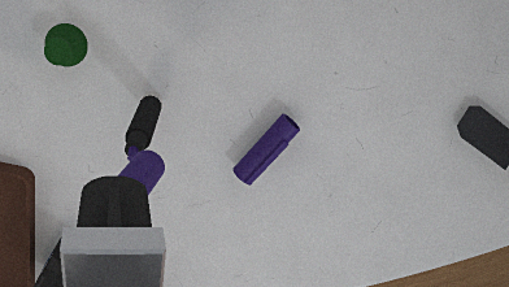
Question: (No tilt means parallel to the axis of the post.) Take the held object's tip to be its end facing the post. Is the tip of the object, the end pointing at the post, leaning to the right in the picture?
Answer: Yes
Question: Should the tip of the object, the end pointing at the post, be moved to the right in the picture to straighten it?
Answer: No
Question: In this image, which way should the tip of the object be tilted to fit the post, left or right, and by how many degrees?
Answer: Left, 12 degrees
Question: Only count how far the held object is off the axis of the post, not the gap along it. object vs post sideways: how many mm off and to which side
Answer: 8.7 mm, right
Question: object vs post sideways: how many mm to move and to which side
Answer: 8.7 mm, left
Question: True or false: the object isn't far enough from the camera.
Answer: True
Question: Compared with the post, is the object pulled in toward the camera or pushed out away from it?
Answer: Pulled in
